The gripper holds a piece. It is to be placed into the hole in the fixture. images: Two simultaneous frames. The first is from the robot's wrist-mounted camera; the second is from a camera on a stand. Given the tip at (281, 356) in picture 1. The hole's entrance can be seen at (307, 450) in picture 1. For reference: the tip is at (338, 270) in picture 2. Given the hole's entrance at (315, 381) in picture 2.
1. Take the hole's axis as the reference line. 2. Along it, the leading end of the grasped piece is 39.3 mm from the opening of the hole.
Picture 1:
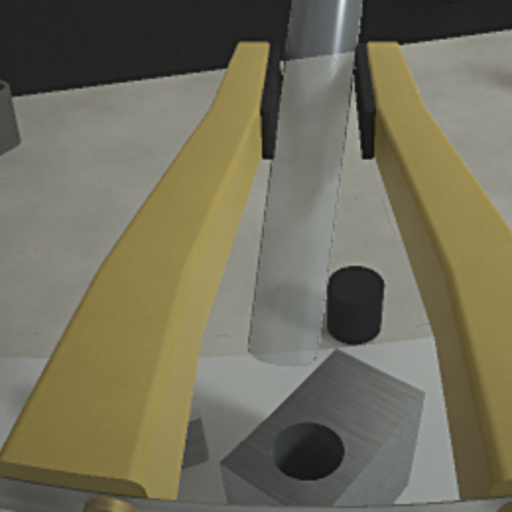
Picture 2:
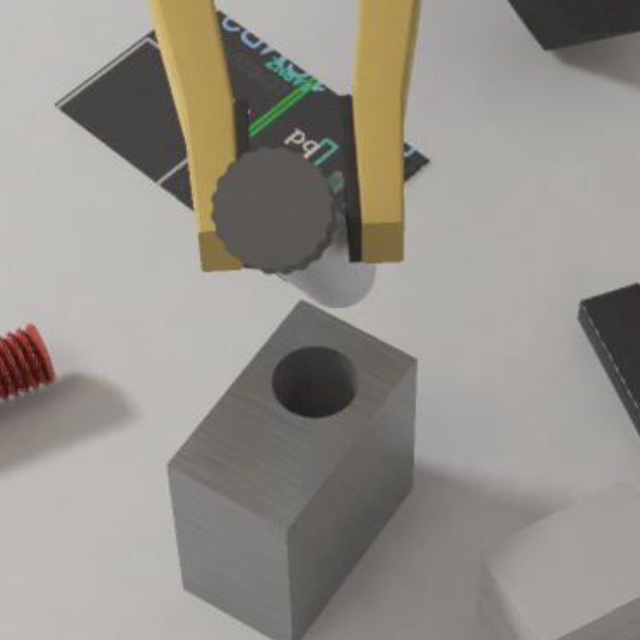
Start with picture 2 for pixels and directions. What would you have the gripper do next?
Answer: Swing the piece's top 6° to the right and 32° away from the viewer, pivoting on its tip. Shift the piece 5 mm to the left. Then slide it straight in.
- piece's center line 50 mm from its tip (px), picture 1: (310, 135)
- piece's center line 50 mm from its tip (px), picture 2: (310, 244)
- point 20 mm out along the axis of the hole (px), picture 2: (313, 327)
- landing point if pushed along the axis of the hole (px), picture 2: (339, 381)
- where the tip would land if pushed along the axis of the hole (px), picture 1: (287, 450)
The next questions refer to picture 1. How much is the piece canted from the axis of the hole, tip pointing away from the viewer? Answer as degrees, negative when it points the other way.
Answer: -31
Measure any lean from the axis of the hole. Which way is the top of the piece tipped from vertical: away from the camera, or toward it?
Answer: away
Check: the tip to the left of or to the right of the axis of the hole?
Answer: left
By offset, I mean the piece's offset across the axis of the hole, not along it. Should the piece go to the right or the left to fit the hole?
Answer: It should go to the right.
